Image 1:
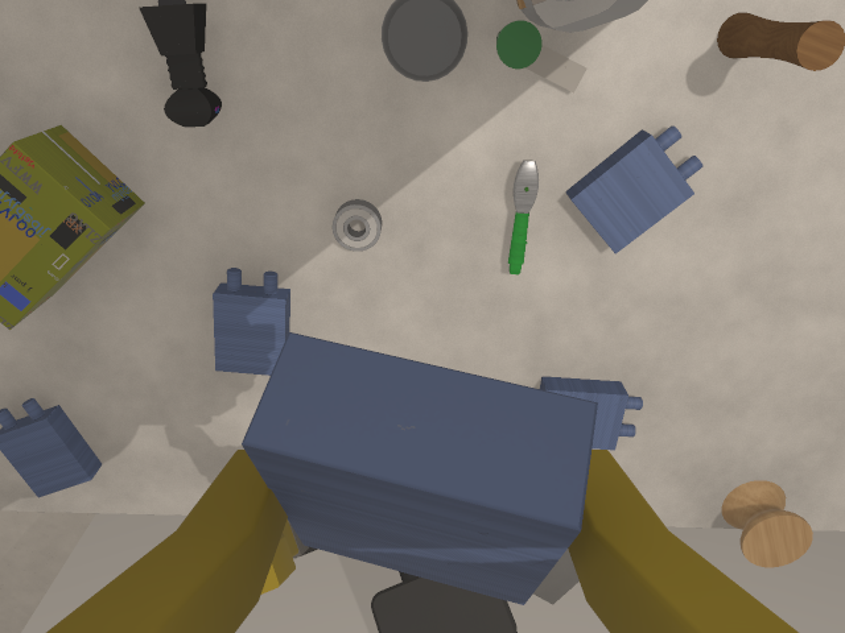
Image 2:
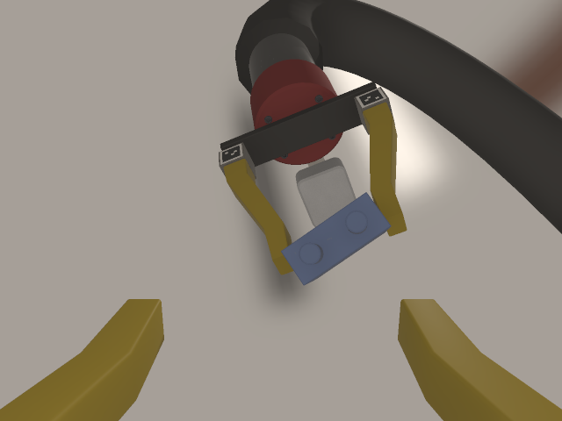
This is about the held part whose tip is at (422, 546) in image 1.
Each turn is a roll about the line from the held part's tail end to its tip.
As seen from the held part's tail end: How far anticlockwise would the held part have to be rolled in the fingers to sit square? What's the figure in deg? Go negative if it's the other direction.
15

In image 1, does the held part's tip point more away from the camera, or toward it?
Away

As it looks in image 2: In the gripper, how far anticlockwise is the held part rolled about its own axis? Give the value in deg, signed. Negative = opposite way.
15

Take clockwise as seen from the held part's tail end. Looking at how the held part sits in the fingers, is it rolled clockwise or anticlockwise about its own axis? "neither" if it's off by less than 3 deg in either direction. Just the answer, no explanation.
Clockwise

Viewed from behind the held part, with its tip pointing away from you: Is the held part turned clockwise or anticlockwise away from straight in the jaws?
Clockwise
